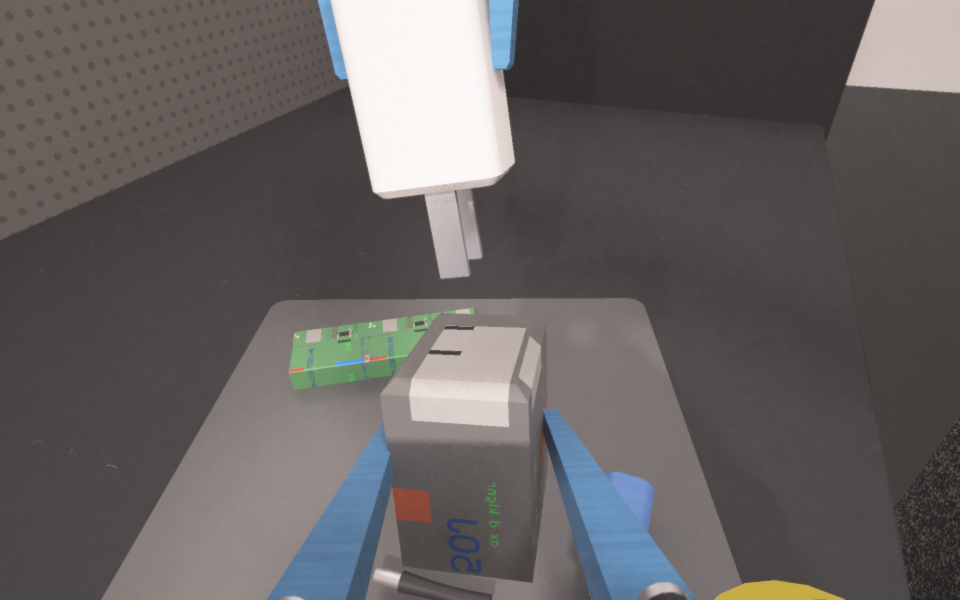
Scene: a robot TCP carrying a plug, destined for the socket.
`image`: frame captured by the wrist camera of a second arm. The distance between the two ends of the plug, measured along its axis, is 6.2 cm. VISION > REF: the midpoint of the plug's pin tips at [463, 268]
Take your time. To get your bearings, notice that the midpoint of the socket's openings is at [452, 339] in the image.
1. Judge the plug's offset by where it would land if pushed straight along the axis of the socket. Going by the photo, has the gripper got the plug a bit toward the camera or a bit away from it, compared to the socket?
A bit away from the camera, 9.1 mm.

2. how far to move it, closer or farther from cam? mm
closer, 9.1 mm

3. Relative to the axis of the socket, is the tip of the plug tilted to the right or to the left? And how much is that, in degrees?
6° right

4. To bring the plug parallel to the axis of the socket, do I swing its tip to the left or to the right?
left

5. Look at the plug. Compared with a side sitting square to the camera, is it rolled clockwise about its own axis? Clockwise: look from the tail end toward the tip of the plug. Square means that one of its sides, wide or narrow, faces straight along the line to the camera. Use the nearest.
yes
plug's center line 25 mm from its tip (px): [443, 154]
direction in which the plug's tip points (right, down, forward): [0.16, 0.93, 0.34]
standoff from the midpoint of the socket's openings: 1.30 cm
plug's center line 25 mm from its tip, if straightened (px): [455, 152]
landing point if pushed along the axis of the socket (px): [466, 322]
